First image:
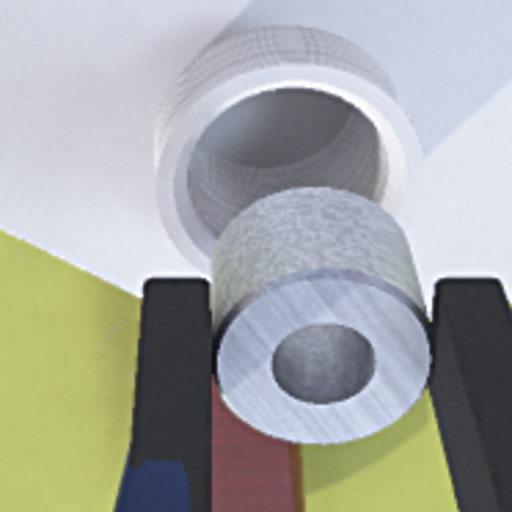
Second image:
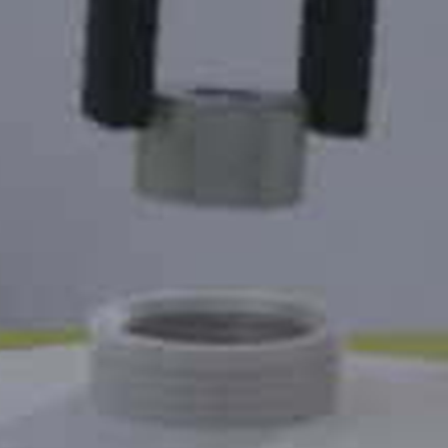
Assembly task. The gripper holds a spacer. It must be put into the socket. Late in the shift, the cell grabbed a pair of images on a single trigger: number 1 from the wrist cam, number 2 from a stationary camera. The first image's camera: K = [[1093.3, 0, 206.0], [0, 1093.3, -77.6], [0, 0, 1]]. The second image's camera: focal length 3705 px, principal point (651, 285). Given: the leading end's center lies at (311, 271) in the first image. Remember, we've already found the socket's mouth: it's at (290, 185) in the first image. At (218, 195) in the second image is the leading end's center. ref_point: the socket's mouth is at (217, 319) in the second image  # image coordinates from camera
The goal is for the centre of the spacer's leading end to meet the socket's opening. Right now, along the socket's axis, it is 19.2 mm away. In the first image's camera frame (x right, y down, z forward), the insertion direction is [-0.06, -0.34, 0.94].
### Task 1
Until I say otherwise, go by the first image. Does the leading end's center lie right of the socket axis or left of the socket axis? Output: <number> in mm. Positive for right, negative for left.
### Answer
0

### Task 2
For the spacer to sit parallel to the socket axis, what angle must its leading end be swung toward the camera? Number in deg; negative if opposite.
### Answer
-1.2

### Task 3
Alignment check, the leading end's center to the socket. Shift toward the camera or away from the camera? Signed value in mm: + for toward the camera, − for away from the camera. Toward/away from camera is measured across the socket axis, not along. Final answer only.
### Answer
0

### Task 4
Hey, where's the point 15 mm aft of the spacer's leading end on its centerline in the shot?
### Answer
(323, 361)

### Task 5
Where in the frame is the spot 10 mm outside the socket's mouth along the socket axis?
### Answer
(300, 227)

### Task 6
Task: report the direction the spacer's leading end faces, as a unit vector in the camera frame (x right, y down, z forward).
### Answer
[0.00, -0.37, 0.93]

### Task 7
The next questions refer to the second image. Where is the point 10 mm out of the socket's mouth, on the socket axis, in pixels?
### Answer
(218, 255)

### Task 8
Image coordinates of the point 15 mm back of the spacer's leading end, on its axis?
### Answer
(225, 96)

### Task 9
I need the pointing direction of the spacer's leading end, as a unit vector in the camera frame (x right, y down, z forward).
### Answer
[-0.08, 0.98, 0.16]

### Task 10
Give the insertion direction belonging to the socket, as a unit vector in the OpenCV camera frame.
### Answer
[-0.04, 0.98, 0.22]

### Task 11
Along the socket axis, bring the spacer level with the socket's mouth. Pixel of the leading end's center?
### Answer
(216, 319)

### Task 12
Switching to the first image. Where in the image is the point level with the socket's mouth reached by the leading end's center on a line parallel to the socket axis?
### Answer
(291, 184)

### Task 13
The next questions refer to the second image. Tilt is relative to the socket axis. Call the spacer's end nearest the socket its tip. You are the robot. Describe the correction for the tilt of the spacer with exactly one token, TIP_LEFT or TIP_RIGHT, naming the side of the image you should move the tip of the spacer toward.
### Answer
TIP_RIGHT
